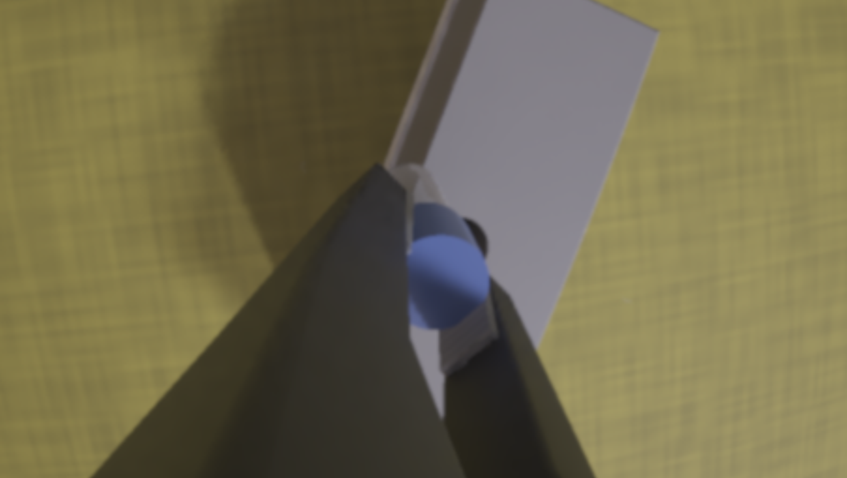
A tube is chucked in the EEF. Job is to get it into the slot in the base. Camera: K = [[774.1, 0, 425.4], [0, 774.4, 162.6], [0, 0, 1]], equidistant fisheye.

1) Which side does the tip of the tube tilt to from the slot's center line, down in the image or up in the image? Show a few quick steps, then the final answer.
Tip at (407, 192)
30 mm back along its center line: (428, 254)
If it were straight, that would be at (433, 222)
The difference has a component of 32.3 px down in the image
At about 6.99 px/mm, that's 32.3 / 6.99 = 4.6 mm
Its back end leans asin(4.6 / 30) = 9° that way, so its tip points up in the image
Final answer: up

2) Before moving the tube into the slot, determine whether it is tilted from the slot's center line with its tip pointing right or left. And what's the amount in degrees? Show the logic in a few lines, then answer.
Tip at (407, 192)
30 mm back along its center line: (428, 254)
If it were straight, that would be at (433, 222)
The difference has a component of 5.0 px left
At about 7.06 px/mm, that's 5.0 / 7.06 = 0.7 mm
Its back end leans asin(0.7 / 30) = 1° that way, so its tip points right
Final answer: right, 1°

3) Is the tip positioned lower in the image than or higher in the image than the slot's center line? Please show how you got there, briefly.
Tip at (407, 192), slot at (457, 247)
Gap along the axis ≈ 3.5 mm
Pushed straight in, it lands at (404, 189)
Its miss has a component of 59.6 px up in the image
Scale that way ≈ 5.36 px/mm
Offset = 59.6 / 5.36 = 11.1 mm
Final answer: higher

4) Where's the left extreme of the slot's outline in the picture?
(426, 248)

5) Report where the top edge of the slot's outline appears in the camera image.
(457, 216)

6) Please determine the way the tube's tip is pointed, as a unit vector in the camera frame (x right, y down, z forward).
[-0.12, -0.25, 0.96]

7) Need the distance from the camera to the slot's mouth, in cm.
14.4 cm

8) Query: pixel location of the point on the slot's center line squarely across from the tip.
(461, 251)
